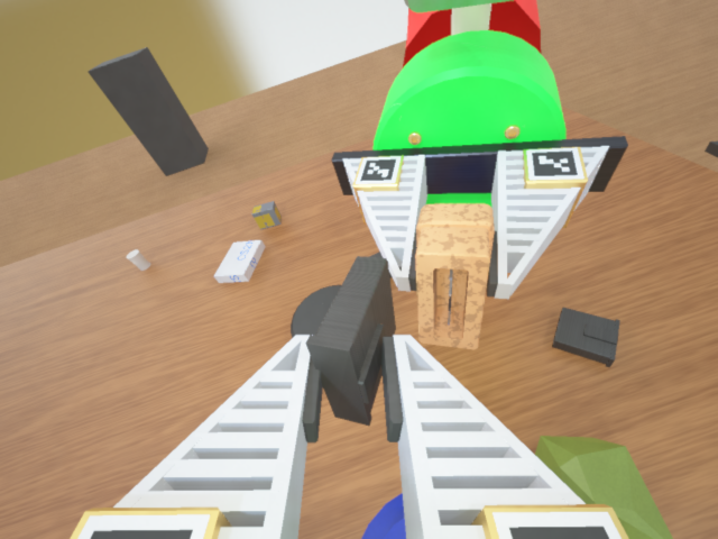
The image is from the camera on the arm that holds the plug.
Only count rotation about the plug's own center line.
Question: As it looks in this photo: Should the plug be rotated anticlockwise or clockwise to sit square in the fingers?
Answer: Clockwise
